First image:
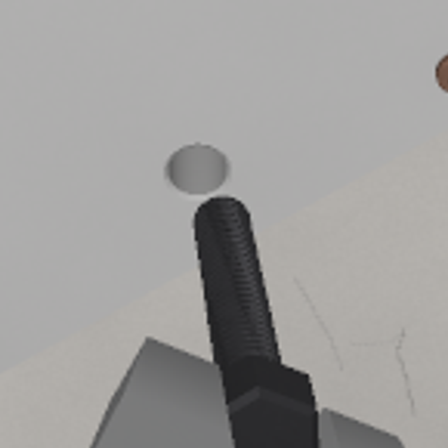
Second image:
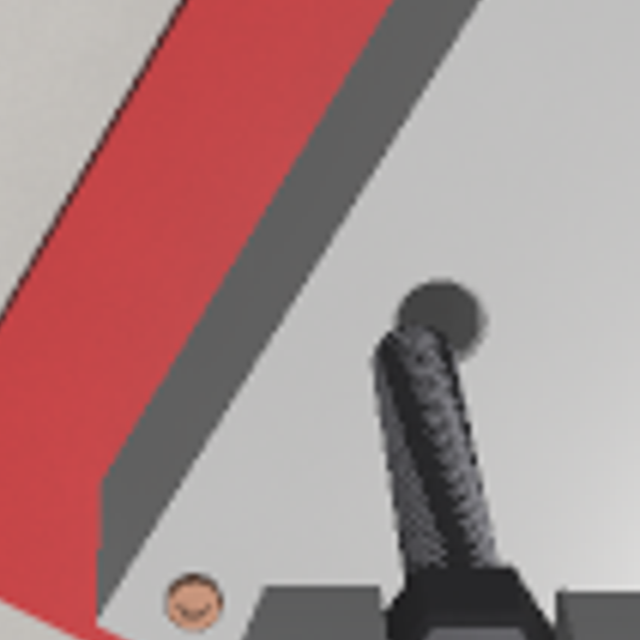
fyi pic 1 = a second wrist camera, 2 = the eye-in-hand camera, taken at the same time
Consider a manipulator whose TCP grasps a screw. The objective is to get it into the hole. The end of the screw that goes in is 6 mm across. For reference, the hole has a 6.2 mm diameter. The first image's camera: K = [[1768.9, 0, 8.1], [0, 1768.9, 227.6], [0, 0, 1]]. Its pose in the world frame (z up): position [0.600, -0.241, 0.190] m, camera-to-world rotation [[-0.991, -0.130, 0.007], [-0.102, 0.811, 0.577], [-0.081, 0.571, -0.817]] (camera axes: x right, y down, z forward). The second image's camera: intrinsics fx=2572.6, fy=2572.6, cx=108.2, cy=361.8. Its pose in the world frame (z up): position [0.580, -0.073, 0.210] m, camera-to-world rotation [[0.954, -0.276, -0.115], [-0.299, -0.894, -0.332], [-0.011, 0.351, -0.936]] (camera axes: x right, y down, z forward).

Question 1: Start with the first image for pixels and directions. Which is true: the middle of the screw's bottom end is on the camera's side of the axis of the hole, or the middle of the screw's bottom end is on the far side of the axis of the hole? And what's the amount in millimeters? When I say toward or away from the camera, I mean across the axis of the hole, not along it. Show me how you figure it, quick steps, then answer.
The first image: tip at (221, 220), hole at (197, 173)
The second image: tip at (413, 359), hole at (438, 323)
Let g be the gap along the axis, d the offset away from the first image's camera, and s the offset to the right in the first image
s ≈ 2.3 mm
In the first image it looks 4.8 mm out along the axis: 0.55 g + 0.84 d - 0.01 s = 4.8
In the second image it looks 1.9 mm out along the axis: 0.35 g - 0.92 d + 0.14 s = 1.9
Solving: g = 7.2 mm, d = 1.0 mm
Answer: 1.0 mm to the far side
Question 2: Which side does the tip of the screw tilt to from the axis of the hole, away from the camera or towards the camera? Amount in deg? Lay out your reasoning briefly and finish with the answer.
Tip at (221, 220)
30 mm back along its center line: (251, 381)
If it were straight, that would be at (227, 412)
The difference has a component of 29.5 px towards the camera
At about 8.74 px/mm, that's 29.5 / 8.74 = 3.4 mm
Its tail end leans asin(3.4 / 30) = 7° that way, so its tip points away from the camera
Answer: 7 degrees away
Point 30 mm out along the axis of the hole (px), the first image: (200, 352)
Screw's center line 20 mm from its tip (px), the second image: (440, 507)
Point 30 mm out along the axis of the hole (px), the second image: (491, 486)
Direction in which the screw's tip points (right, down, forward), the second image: [0.02, -0.47, 0.88]
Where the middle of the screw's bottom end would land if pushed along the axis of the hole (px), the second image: (403, 324)
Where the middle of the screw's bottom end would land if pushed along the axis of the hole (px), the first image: (220, 181)
